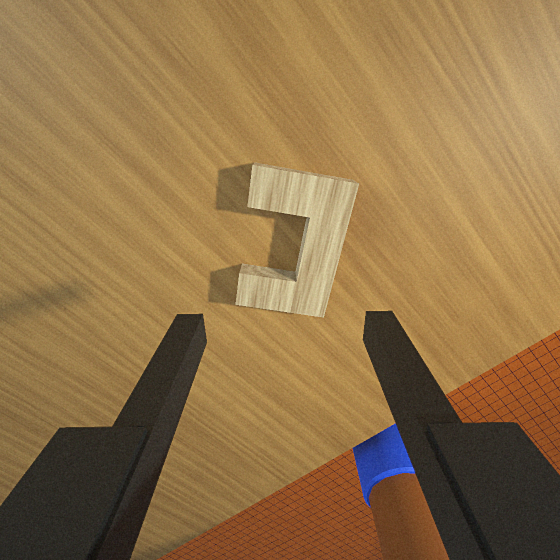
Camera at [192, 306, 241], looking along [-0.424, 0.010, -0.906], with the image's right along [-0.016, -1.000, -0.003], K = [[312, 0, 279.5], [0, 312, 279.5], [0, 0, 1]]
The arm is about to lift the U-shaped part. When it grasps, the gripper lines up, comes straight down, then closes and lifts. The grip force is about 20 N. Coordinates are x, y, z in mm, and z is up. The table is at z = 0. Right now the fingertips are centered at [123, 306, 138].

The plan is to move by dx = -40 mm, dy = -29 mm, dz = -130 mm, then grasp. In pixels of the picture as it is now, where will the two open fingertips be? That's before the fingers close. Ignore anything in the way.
[280, 278] and [356, 277]

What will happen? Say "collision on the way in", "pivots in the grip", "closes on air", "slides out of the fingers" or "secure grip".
collision on the way in

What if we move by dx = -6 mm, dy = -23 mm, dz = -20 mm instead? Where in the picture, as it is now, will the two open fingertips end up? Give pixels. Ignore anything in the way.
[267, 314] and [403, 312]

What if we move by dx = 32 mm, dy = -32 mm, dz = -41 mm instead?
[285, 219] and [418, 216]

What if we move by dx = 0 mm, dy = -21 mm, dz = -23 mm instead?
[262, 298] and [397, 296]

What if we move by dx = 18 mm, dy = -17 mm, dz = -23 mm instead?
[251, 261] and [394, 259]

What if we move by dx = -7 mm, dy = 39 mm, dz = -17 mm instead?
[130, 320] and [267, 318]

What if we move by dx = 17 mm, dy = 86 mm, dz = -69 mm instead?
[78, 236] and [186, 234]
